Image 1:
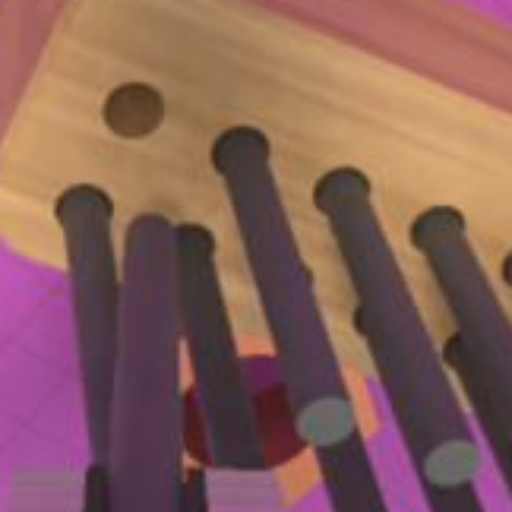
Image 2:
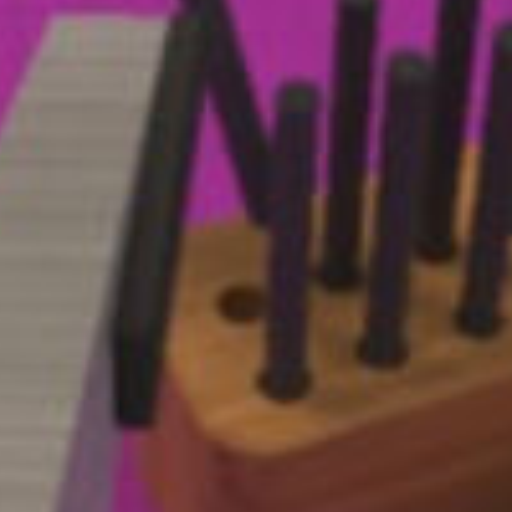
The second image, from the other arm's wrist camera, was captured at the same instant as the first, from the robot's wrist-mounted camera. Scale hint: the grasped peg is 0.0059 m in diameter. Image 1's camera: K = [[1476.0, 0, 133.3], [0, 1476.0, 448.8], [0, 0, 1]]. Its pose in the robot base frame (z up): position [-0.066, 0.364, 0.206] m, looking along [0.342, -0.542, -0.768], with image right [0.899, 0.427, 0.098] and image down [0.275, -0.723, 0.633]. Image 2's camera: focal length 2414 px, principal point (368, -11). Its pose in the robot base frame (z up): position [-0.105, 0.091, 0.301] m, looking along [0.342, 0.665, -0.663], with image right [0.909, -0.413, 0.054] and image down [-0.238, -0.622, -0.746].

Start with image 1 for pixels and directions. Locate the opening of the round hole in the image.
(133, 111)
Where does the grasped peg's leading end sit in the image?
(149, 237)
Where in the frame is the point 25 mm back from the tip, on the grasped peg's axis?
(148, 318)
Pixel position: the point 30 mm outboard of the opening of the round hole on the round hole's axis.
(161, 240)
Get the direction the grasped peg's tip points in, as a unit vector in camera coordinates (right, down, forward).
[0.02, -0.44, 0.90]
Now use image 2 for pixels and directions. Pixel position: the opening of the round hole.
(242, 304)
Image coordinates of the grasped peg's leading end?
(268, 213)
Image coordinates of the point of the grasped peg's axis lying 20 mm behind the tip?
(234, 101)
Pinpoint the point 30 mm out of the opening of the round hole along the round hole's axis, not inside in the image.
(246, 154)
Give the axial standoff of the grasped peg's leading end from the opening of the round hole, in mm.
22
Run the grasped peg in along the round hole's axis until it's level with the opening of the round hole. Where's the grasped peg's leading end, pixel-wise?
(264, 322)
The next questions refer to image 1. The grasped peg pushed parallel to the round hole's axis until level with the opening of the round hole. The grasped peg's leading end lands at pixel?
(130, 144)
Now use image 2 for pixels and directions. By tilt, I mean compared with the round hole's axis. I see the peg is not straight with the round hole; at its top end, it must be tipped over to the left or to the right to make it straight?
It must be tipped to the right.
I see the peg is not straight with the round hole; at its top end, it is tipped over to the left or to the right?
It is tipped to the left.
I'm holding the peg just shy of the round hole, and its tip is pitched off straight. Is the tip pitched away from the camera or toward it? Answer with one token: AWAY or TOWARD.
TOWARD
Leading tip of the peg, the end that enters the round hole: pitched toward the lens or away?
Toward the lens
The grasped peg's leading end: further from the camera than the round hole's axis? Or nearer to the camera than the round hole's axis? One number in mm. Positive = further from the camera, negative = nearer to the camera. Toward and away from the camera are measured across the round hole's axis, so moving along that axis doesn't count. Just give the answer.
-3
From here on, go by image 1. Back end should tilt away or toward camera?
away
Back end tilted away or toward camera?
toward
